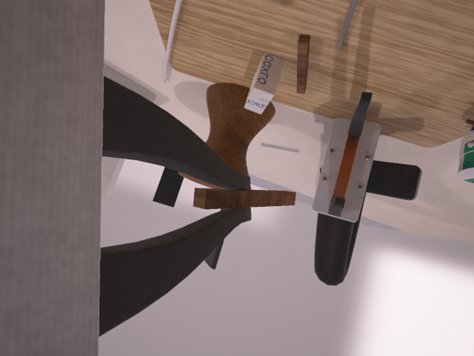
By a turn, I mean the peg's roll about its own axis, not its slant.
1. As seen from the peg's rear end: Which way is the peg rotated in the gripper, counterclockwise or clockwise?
Clockwise
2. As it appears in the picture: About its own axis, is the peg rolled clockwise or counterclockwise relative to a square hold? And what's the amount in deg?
8° clockwise
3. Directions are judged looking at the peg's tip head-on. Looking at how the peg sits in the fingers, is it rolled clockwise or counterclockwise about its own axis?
Counterclockwise
